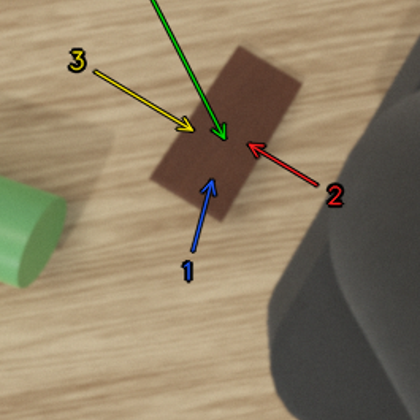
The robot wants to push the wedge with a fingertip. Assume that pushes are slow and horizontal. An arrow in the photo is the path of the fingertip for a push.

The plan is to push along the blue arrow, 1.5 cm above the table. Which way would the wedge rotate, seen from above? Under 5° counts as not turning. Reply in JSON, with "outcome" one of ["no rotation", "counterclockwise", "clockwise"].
{"outcome": "no rotation"}
